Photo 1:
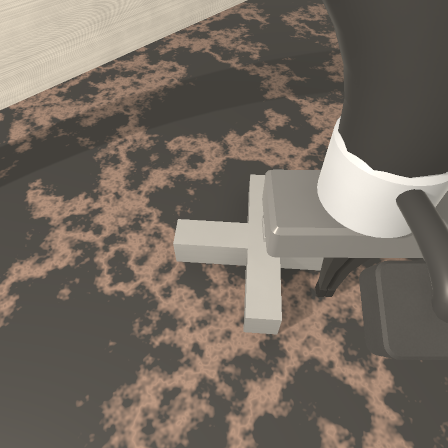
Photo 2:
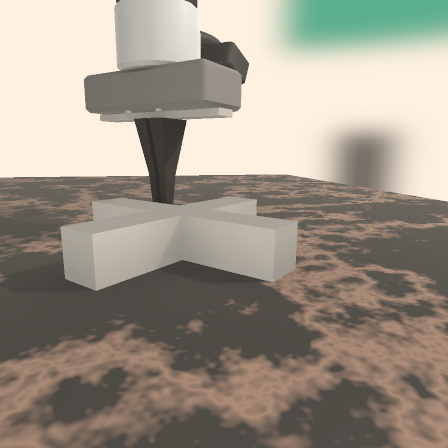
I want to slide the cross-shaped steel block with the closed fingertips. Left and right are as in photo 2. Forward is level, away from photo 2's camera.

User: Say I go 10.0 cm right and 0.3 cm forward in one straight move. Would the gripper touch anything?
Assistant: Yes
